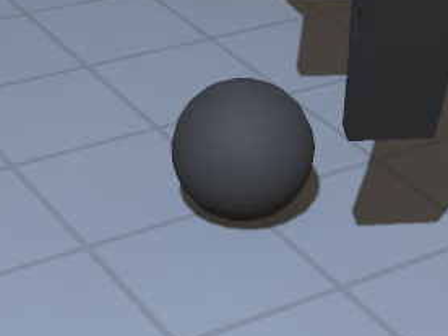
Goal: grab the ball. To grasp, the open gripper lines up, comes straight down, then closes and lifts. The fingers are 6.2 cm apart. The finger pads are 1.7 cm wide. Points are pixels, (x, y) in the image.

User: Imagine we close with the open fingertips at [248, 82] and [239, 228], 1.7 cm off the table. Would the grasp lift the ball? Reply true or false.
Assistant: true
